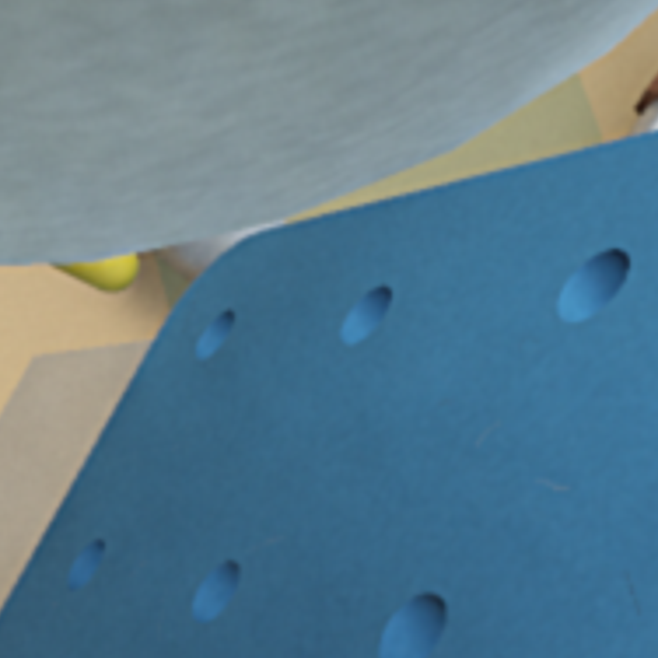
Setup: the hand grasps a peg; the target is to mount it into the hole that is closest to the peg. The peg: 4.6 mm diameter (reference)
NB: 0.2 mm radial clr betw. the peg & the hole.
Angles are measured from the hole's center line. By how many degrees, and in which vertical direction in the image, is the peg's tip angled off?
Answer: 8.0° up
